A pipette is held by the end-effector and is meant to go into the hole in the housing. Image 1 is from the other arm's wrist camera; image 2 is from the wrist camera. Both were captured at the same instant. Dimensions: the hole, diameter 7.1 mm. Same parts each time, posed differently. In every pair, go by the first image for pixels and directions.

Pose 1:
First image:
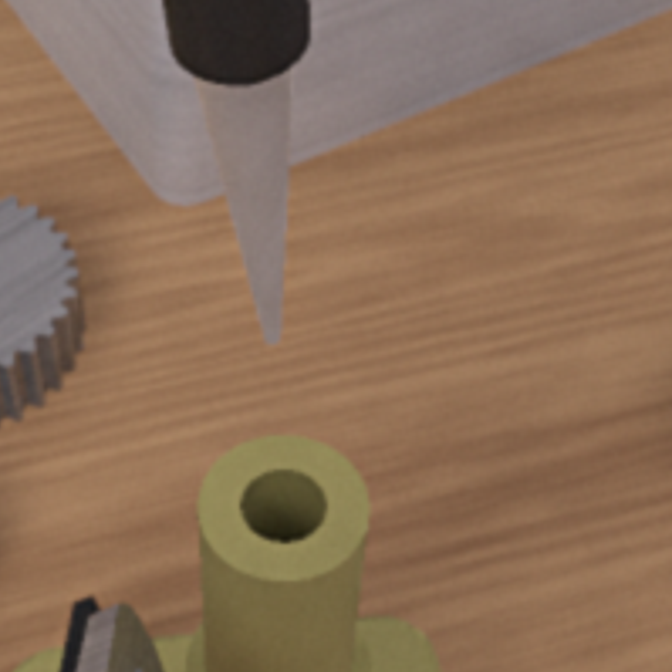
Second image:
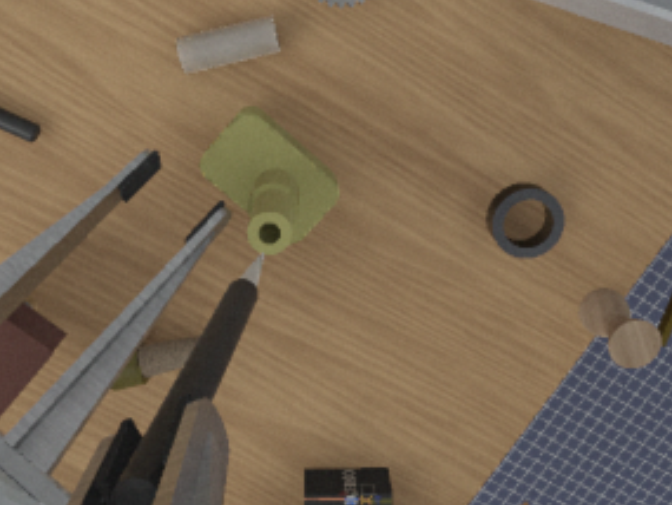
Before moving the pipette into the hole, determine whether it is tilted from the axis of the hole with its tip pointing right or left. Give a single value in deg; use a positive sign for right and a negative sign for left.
4
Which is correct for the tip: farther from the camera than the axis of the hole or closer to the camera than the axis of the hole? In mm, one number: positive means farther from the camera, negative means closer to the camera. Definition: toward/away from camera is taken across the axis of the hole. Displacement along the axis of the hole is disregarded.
0
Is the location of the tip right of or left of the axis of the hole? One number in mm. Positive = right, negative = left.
-1
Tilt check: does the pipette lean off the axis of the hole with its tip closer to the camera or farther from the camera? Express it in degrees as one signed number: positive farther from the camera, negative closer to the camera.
5
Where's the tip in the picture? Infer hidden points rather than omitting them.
[272, 337]
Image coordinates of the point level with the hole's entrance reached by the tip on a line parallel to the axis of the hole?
[269, 508]
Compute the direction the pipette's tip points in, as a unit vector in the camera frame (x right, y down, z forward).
[0.06, 0.60, 0.80]

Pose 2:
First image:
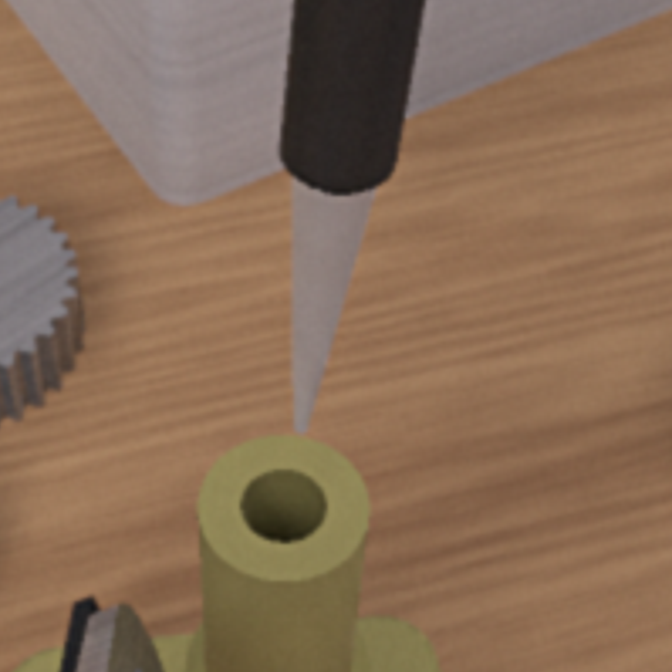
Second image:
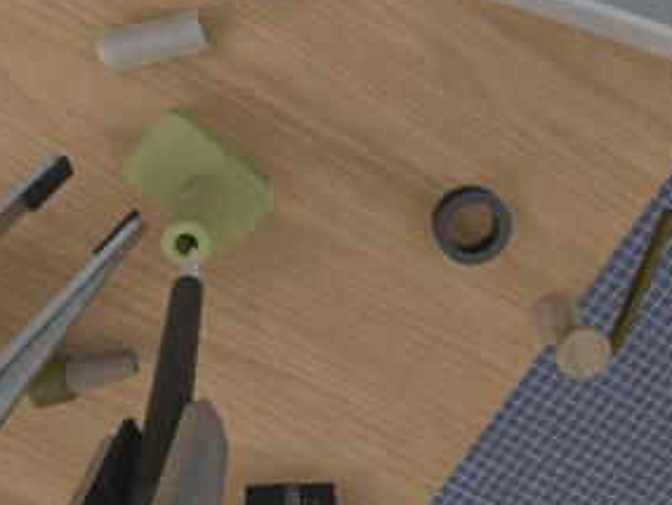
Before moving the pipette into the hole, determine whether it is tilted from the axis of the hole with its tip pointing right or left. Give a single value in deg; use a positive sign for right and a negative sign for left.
-3
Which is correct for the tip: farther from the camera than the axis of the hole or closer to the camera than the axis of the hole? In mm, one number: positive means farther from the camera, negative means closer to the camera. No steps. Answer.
3
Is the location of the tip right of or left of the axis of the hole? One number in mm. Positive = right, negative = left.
1
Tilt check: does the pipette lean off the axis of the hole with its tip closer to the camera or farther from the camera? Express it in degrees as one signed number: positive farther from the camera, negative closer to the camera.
-2
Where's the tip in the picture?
[300, 427]
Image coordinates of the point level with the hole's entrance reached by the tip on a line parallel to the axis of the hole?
[298, 475]
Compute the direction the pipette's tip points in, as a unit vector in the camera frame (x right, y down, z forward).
[-0.07, 0.69, 0.72]

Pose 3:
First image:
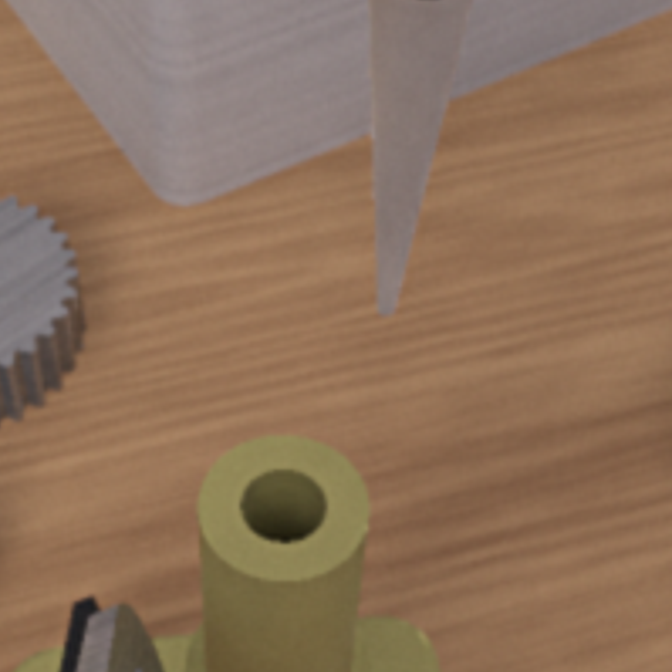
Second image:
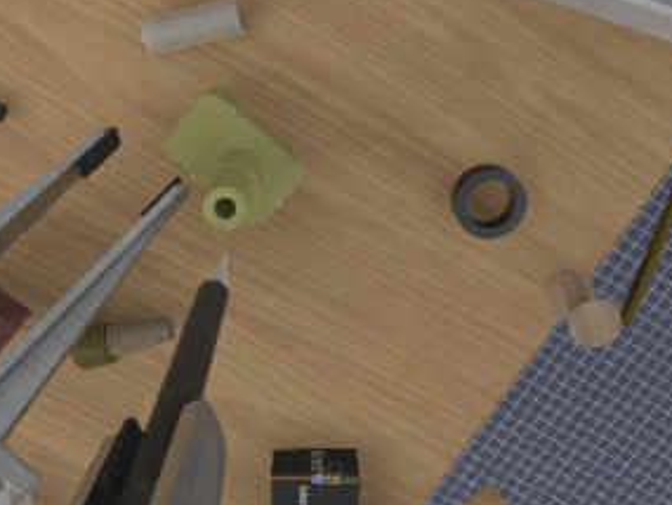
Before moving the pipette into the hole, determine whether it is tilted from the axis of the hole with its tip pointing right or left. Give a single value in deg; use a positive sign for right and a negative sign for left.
0
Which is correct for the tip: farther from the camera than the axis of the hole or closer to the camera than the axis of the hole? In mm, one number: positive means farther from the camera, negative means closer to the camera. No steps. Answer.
-2
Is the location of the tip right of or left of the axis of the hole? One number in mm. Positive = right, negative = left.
6
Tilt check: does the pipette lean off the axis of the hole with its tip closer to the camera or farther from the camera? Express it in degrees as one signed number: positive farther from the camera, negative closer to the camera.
0
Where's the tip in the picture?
[385, 309]
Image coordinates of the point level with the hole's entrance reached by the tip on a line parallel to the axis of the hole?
[362, 527]
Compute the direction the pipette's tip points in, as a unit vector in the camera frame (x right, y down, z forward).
[-0.02, 0.67, 0.75]

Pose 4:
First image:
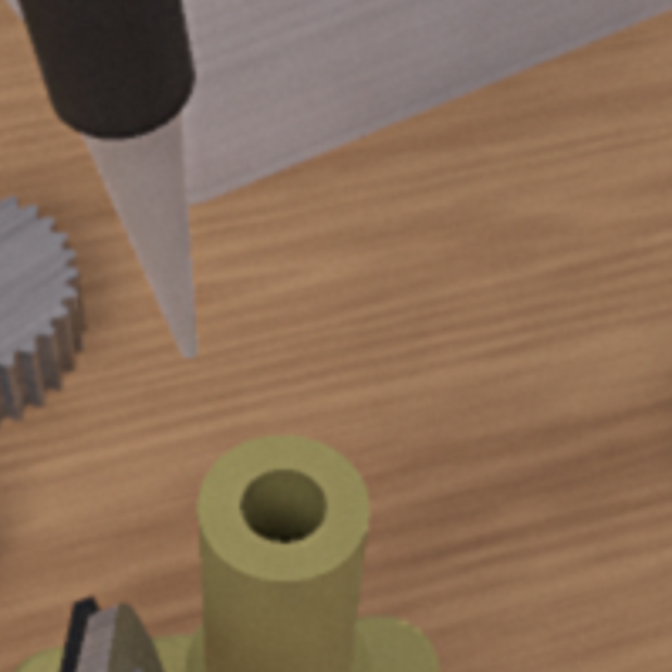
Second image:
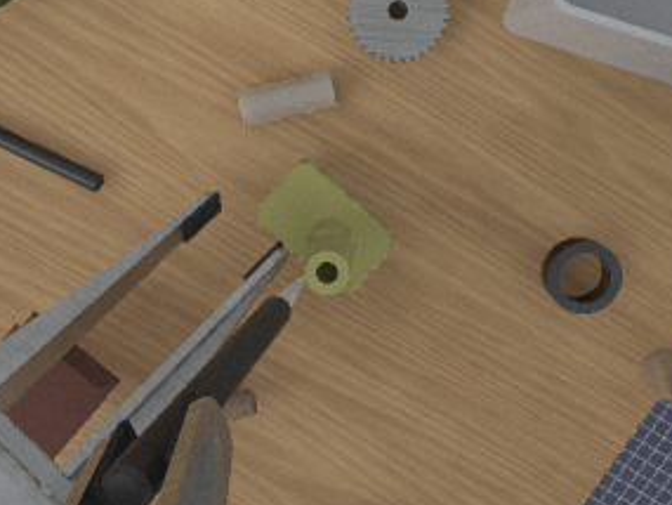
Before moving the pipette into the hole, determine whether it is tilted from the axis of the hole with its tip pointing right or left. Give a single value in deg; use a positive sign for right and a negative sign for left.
5
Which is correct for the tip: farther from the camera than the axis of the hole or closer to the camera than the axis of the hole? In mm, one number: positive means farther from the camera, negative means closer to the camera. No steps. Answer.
-2
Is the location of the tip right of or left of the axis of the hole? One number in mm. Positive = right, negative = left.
-7
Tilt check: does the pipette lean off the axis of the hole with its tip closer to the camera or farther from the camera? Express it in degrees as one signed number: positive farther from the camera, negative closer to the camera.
9
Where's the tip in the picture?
[189, 351]
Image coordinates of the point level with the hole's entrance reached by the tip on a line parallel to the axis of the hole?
[197, 524]
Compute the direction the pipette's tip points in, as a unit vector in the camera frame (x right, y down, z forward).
[0.07, 0.53, 0.84]
